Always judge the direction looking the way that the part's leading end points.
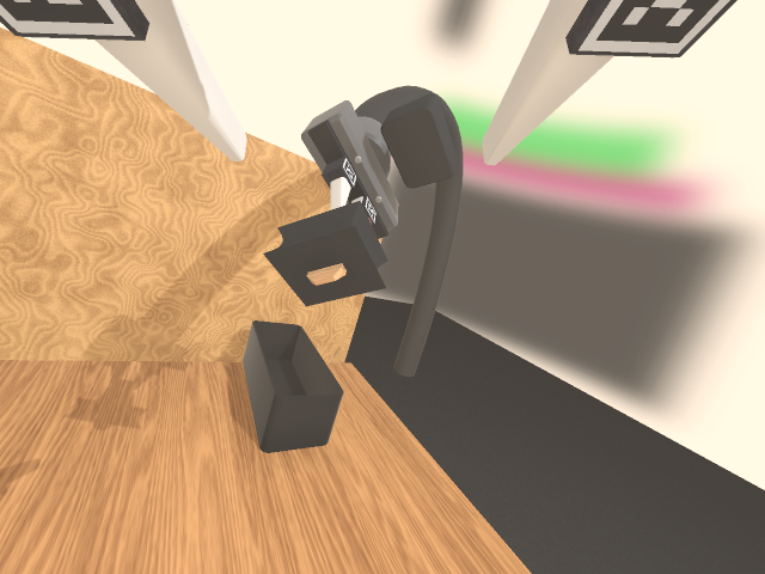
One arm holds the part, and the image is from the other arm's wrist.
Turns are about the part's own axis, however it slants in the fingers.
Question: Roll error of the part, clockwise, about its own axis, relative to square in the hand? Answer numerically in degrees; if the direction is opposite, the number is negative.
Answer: -5
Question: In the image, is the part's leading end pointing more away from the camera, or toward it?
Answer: Toward
